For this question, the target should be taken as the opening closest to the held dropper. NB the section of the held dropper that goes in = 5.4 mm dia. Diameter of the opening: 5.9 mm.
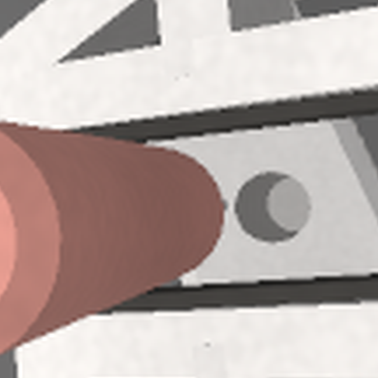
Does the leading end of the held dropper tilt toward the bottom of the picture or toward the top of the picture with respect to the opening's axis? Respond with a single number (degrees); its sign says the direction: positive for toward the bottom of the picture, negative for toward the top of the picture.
0
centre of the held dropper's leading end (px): [221, 205]
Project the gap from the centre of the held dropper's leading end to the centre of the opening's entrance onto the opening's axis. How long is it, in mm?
Can't tell exactly from nearly end-on: roughly 8 to 23 mm. A side view would help.
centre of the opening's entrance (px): [272, 207]
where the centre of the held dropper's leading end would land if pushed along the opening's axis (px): [235, 204]
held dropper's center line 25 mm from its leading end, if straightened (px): [182, 209]
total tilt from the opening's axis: 0 degrees
